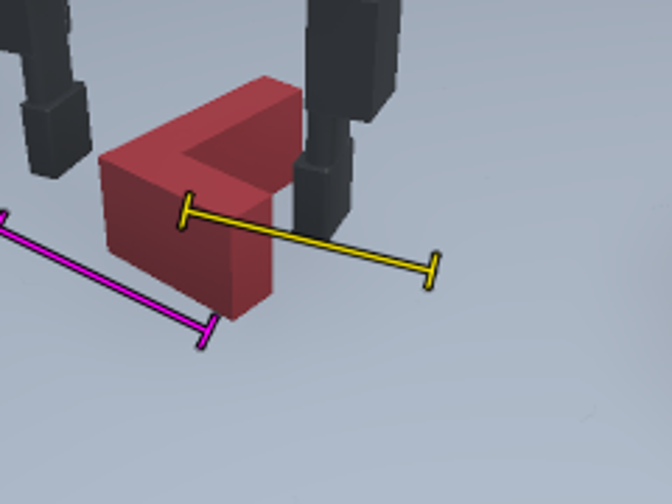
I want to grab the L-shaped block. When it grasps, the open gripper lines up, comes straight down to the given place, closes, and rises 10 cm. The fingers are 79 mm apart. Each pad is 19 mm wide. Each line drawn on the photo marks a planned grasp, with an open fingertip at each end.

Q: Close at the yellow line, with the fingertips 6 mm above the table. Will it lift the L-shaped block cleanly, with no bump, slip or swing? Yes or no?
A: No
